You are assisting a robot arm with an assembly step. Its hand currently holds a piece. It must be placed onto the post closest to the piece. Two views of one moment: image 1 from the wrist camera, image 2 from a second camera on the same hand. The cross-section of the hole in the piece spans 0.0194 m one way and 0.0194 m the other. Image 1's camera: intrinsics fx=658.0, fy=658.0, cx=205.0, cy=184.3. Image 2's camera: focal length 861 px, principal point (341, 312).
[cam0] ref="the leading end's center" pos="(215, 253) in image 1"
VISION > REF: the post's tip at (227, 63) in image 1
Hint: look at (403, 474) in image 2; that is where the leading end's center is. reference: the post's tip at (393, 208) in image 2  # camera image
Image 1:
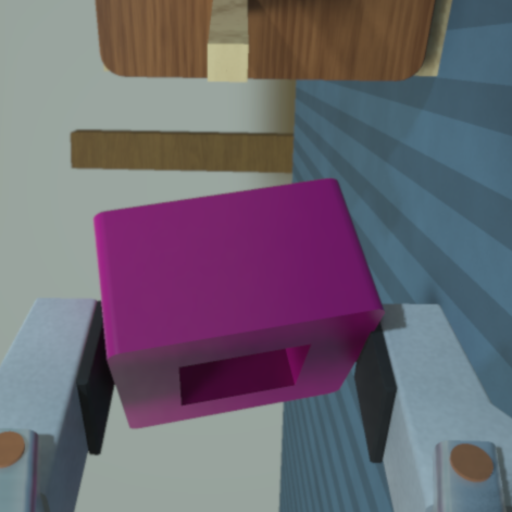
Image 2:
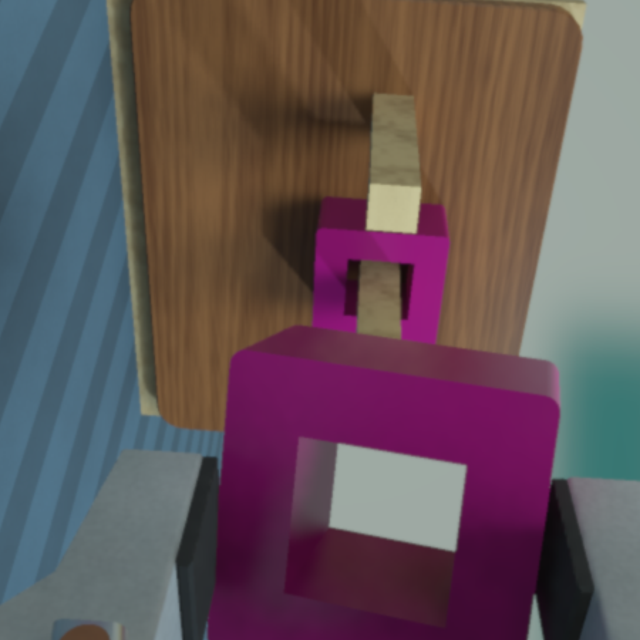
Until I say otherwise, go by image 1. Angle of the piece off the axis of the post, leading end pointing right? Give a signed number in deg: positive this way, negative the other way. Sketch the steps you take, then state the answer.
Leading end at (215, 253)
20 mm back along its center line: (239, 364)
If it were straight, that would be at (211, 337)
The difference has a component of 30.4 px right
At about 6.6 px/mm, that's 30.4 / 6.6 = 4.6 mm
Its tail end leans asin(4.6 / 20) = 13° that way, so its leading end points left
=> -13

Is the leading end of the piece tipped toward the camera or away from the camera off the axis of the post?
Toward

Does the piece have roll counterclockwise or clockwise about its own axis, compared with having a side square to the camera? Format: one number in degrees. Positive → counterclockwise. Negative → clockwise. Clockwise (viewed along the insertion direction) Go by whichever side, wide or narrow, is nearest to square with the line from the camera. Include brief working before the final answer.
Across its leading end, its midline runs from (106, 270) to (320, 236)
Square to the camera, that would run from (108, 276) to (322, 230)
So it's rolled about 7° clockwise
=> -7

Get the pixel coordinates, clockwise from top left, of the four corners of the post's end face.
(207, 43), (248, 44), (247, 82), (207, 81)

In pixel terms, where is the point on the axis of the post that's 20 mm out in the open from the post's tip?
(226, 92)

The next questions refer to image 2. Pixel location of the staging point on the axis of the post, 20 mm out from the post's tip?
(394, 250)

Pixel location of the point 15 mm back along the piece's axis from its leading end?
(383, 511)

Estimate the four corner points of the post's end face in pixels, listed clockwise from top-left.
(370, 183), (421, 187), (415, 233), (366, 229)

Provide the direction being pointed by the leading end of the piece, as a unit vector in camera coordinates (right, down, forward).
[0.23, -0.12, 0.96]

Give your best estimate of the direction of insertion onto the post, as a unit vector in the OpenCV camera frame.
[0.04, -0.53, 0.85]

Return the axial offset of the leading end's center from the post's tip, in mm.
86.6

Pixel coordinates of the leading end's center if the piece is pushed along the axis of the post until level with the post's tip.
(396, 207)

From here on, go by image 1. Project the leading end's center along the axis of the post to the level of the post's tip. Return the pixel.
(225, 64)
